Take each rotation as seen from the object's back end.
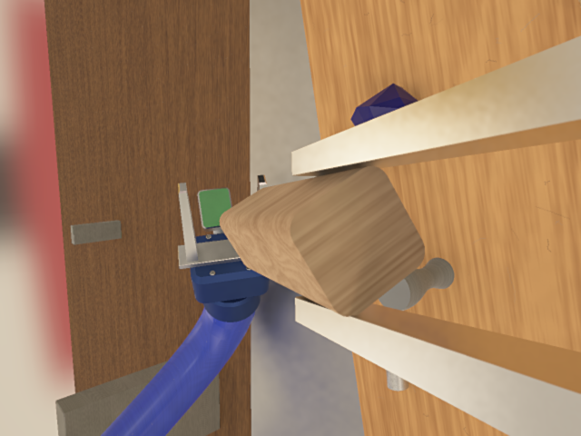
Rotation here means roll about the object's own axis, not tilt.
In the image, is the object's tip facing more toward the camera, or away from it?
Away
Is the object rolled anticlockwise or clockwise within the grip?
Anticlockwise
